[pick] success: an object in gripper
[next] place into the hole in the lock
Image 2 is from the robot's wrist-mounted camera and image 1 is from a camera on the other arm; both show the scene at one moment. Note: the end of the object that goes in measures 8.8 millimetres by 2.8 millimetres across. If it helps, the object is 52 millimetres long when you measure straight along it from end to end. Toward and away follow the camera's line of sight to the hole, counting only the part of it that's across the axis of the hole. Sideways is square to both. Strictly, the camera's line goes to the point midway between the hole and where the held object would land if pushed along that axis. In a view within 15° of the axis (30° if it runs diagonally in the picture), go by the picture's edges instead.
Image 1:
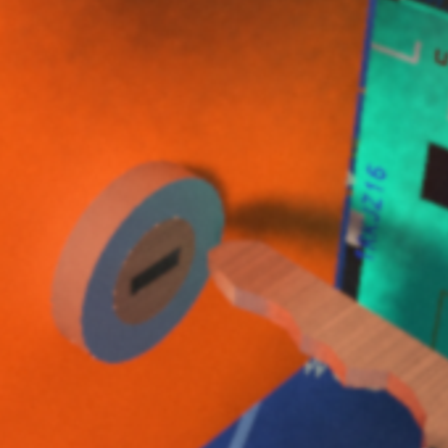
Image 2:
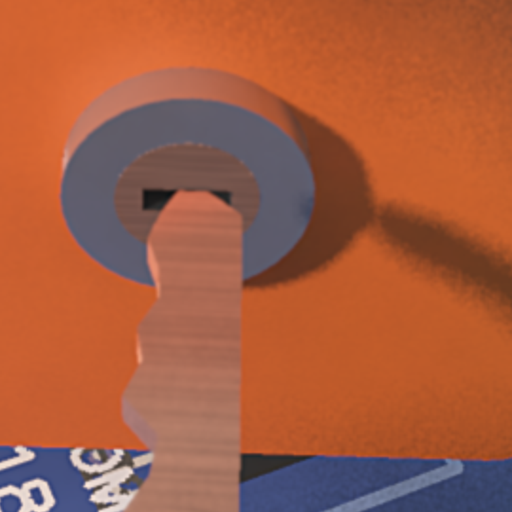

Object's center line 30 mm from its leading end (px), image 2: (175, 479)
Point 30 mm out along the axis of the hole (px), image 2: (190, 444)
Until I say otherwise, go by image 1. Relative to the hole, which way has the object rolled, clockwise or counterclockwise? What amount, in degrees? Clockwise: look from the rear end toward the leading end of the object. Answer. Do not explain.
Counterclockwise, 2°
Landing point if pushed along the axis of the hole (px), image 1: (157, 220)
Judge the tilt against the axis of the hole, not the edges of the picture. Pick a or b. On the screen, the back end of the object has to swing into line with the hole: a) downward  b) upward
b
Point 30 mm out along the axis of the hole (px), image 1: (346, 391)
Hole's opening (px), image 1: (155, 271)
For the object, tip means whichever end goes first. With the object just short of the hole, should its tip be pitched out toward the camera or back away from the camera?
Out toward the camera
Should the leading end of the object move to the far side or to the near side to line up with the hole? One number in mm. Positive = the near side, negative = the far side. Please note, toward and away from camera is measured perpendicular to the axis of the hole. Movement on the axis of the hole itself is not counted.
-6
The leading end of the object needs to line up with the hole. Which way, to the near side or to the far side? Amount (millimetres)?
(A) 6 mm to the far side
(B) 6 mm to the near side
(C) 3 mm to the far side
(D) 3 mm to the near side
A
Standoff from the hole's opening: 9 mm
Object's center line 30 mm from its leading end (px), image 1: (415, 386)
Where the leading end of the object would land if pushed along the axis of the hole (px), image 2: (191, 138)
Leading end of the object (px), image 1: (216, 255)
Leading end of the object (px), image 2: (193, 203)
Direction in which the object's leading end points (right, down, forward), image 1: [-0.72, -0.41, 0.56]
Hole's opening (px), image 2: (186, 200)
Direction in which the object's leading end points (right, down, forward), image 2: [0.07, -0.62, 0.78]
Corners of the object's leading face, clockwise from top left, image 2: (178, 190), (208, 191), (207, 215), (178, 214)
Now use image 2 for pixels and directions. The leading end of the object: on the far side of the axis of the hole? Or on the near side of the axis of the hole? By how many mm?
Near side, 8 mm
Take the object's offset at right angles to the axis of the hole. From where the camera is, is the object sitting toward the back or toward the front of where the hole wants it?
front
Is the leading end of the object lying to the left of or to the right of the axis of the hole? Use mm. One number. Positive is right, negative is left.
1
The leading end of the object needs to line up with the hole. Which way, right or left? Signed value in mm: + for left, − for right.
1
